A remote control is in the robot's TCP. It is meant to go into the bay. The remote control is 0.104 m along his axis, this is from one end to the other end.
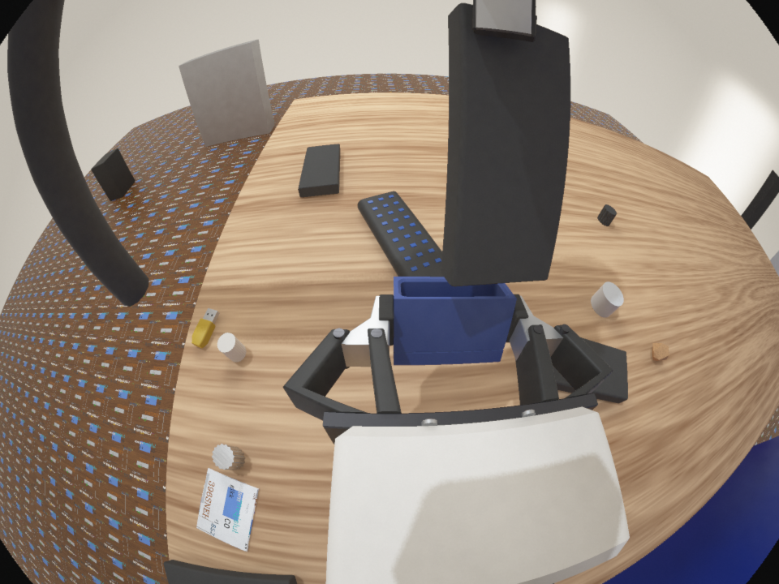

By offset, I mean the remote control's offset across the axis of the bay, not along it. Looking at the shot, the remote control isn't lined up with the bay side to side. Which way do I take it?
Left

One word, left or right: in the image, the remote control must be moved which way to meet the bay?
left

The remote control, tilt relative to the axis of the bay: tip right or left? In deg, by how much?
0.0 degrees

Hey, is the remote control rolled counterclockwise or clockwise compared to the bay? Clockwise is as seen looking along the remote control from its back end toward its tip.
Counterclockwise

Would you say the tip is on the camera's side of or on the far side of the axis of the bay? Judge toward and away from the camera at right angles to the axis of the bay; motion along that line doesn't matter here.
Camera's side

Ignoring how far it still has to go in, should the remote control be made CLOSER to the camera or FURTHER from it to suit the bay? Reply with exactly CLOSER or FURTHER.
FURTHER

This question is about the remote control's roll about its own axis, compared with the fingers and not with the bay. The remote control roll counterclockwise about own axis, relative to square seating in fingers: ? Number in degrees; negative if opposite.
+31.9
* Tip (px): [496, 276]
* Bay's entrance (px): [453, 287]
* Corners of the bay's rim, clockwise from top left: [400, 279], [496, 280], [508, 295], [401, 295]
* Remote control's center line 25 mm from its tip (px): [505, 218]
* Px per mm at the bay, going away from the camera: 1.0
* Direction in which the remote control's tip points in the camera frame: [0.00, 0.88, 0.47]

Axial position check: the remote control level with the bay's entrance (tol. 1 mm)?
No
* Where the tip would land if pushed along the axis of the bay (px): [492, 299]
